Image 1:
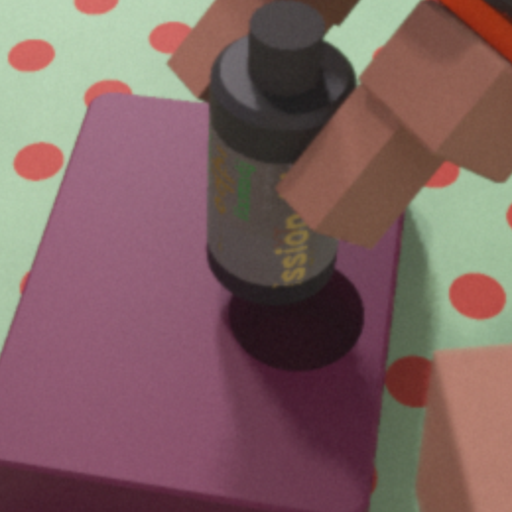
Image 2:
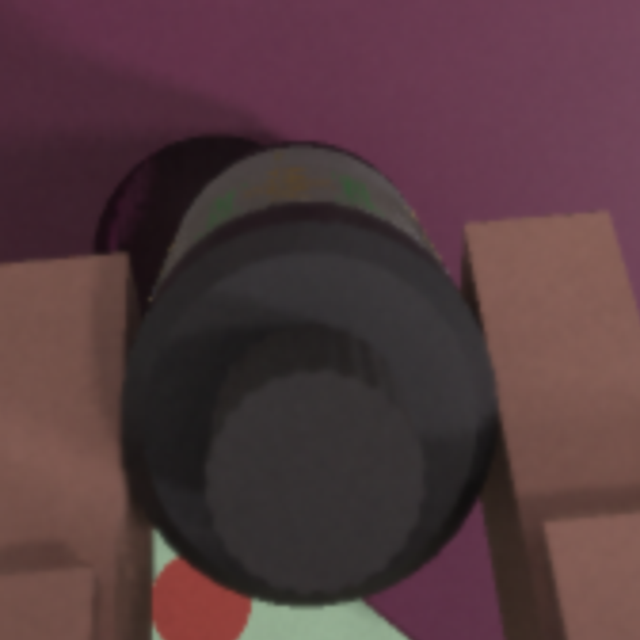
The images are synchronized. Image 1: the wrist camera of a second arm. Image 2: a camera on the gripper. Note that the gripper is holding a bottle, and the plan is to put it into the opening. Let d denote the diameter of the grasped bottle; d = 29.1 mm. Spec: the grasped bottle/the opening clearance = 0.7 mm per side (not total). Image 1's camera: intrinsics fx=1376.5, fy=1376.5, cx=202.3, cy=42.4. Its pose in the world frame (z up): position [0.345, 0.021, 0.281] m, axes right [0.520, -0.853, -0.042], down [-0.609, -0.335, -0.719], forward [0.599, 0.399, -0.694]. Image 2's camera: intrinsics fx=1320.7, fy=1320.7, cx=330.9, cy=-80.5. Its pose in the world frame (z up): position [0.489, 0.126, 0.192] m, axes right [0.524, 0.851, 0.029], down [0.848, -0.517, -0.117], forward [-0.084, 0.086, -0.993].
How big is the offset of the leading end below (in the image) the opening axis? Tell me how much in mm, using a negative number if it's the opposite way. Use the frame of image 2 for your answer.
-0.7
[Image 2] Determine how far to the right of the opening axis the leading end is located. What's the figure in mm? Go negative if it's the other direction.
10.3
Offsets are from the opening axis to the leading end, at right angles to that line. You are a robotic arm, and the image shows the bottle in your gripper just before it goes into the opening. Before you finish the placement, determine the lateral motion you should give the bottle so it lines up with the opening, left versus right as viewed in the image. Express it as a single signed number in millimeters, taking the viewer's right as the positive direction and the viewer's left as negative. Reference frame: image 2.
-10.3 mm
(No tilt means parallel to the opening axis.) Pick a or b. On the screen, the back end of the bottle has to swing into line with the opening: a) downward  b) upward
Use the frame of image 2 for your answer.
b
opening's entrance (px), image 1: (296, 312)
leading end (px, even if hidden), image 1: (270, 258)
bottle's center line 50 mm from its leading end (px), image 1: (282, 97)
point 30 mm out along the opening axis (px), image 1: (297, 228)
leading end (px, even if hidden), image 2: (298, 262)
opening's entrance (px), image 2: (215, 258)
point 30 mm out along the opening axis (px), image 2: (197, 299)
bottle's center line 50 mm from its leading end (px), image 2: (308, 391)
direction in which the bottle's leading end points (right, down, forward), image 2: [-0.04, 0.05, 1.00]
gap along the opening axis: 8.3 mm
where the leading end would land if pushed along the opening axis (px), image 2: (298, 252)
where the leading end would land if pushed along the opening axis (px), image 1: (271, 280)
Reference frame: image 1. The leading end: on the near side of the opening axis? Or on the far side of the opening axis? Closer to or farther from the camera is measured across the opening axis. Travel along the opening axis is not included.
far side
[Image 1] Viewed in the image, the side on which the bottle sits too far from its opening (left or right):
Left
